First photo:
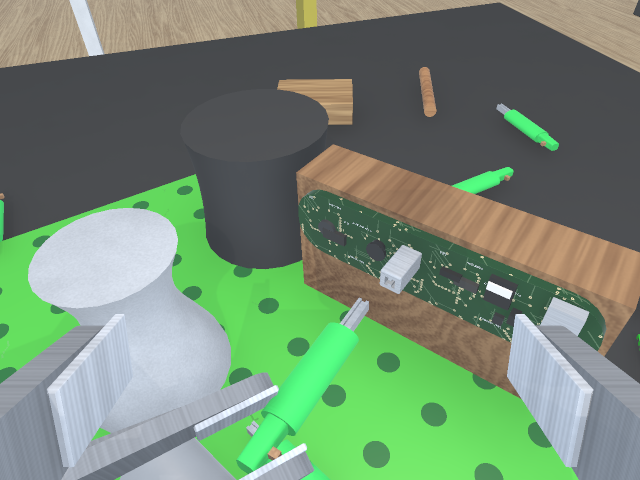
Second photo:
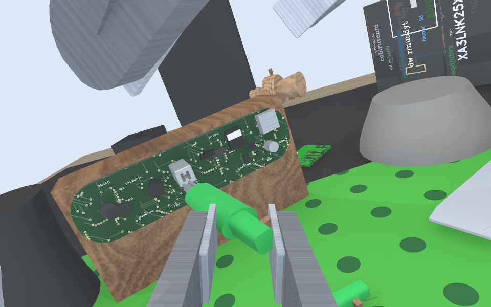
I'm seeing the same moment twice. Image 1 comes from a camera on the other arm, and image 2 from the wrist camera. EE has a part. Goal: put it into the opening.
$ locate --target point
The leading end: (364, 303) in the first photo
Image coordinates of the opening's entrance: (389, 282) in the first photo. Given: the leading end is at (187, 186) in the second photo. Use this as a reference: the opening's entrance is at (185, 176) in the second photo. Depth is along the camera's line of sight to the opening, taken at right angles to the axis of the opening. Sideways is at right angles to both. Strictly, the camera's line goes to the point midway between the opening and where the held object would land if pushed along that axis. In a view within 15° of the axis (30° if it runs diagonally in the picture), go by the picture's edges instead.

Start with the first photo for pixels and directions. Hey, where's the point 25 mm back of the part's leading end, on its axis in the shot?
(322, 361)
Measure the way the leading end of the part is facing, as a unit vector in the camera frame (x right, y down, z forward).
[0.52, -0.56, 0.64]
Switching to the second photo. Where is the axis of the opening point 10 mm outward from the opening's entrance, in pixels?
(191, 182)
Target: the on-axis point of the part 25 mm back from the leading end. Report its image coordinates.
(210, 202)
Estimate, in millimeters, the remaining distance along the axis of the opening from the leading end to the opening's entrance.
12.1 mm
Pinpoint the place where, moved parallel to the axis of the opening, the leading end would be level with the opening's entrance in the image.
(181, 178)
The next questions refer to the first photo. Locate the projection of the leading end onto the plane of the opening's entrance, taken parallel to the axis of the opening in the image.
(383, 279)
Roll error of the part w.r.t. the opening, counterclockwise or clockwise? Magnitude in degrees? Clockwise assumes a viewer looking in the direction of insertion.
Hard to tell from this view: somewhere between 2.0° clockwise and 28.0° counterclockwise. A closer look or another angle would help.
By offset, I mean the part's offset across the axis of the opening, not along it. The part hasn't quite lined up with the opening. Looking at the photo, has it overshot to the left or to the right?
It has overshot to the left.
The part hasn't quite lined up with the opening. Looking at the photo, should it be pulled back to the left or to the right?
It should be pulled back to the right.
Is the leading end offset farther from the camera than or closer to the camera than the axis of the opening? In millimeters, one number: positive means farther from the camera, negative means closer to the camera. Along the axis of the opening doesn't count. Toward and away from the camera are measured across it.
0.8
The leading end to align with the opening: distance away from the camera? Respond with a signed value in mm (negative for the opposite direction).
-0.8
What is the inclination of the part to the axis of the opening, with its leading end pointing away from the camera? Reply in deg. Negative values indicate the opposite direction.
3.4
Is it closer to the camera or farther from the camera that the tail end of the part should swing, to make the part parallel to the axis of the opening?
Farther
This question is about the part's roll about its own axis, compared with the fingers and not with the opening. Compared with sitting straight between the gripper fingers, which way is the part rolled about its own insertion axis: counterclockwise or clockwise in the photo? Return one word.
counterclockwise
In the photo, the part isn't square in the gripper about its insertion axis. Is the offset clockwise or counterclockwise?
Counterclockwise
